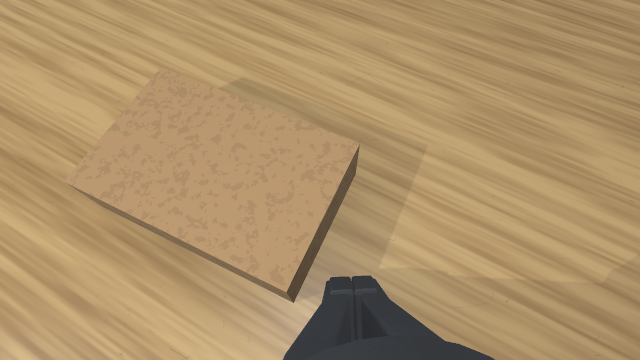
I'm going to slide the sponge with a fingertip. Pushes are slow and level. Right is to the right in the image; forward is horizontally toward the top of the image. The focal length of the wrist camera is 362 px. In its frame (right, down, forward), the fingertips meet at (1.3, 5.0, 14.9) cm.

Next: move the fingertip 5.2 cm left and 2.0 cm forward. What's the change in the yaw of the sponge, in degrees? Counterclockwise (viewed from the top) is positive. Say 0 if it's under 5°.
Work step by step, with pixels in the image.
The push goes from (351, 301) to (232, 255).
In the image, it goes mostly left.
The center of mass is at (223, 177). Projected to the push's height, it's at (226, 182).
The push's line passes below the center of mass.
Pushing left, below the center of mass, turns it clockwise.
Answer: -21
